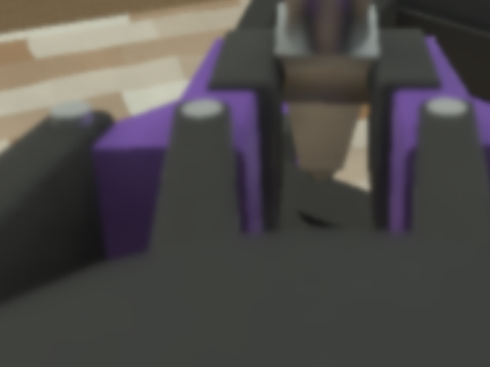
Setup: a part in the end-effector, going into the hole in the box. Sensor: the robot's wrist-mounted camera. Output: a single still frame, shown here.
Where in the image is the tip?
(320, 179)

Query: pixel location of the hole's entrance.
(317, 222)

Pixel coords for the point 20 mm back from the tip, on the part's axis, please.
(324, 98)

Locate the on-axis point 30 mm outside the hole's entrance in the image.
(315, 117)

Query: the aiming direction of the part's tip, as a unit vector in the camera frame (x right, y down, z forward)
[-0.06, 0.72, 0.69]

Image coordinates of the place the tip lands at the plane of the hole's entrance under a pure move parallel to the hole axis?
(321, 213)

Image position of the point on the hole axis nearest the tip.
(316, 189)

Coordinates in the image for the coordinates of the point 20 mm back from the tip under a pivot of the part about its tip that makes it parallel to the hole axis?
(319, 104)

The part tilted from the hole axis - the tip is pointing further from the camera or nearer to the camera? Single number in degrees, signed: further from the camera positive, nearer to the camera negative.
-4.0

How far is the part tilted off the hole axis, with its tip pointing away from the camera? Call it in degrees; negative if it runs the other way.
-4.0

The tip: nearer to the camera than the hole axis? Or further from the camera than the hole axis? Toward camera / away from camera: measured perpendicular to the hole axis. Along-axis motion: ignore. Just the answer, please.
Further

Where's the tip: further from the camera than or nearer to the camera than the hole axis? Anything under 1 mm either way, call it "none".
Further

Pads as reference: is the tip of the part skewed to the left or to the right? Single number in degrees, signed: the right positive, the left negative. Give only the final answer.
-2.0

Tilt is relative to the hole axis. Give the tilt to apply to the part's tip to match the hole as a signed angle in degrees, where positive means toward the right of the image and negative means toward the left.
+2.1°

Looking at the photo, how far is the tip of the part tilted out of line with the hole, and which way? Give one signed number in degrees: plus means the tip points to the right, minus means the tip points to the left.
-2.1°

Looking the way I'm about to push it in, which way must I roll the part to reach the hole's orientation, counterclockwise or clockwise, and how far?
Clockwise, 24.8°.

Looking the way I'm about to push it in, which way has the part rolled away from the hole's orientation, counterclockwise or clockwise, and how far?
Counterclockwise, 24.8°.
